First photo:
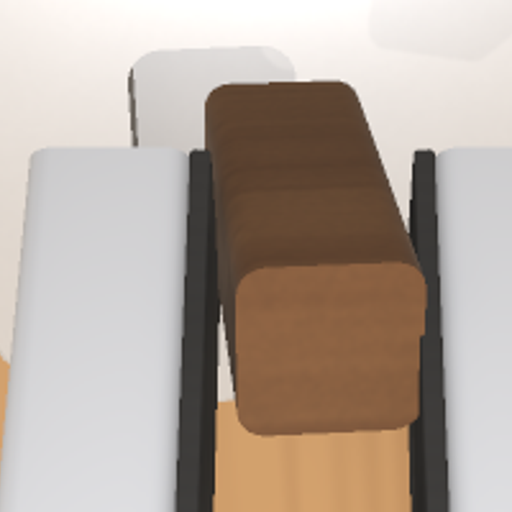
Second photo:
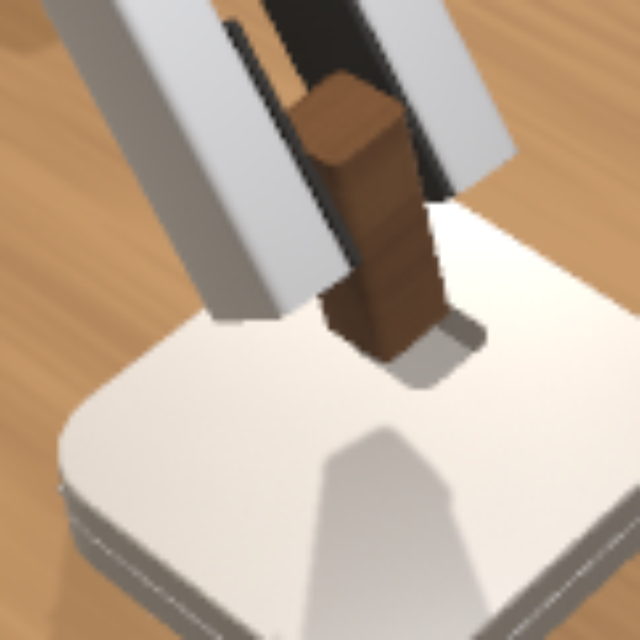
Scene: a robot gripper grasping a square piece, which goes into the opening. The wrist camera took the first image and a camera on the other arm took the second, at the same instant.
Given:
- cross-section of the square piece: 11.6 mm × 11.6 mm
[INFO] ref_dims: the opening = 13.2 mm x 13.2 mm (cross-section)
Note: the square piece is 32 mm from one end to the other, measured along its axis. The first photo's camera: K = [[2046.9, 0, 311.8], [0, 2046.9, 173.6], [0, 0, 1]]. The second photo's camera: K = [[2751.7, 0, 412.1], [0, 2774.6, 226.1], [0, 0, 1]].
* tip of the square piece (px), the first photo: [281, 154]
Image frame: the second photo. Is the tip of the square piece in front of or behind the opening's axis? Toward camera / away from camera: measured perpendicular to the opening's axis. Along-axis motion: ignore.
in front
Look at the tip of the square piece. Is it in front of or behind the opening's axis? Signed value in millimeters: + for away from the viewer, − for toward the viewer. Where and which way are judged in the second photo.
-3.8
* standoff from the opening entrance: 8.2 mm
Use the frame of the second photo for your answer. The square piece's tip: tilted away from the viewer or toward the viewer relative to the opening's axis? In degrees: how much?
toward, 1°
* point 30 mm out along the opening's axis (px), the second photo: [413, 158]
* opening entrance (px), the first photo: [214, 129]
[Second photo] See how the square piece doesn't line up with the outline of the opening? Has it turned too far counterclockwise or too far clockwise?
clockwise
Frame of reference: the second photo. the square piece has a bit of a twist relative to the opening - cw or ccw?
cw
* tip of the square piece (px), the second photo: [387, 315]
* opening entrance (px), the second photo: [419, 338]
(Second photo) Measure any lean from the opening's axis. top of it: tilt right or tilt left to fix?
right
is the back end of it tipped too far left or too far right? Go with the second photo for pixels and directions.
left
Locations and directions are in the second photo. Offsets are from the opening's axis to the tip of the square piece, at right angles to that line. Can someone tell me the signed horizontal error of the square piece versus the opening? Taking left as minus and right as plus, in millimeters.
-3.7 mm
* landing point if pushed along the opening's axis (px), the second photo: [389, 362]
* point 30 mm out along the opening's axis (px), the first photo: [202, 249]
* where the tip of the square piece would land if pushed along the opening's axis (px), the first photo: [281, 126]
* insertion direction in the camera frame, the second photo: [0.03, 0.70, 0.71]
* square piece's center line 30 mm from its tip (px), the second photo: [340, 128]
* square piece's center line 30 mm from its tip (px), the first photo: [327, 338]
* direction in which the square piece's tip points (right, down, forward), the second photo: [0.17, 0.71, 0.69]
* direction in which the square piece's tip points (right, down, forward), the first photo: [-0.11, -0.39, 0.92]
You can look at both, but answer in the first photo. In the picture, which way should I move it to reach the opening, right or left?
left
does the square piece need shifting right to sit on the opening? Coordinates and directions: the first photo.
no
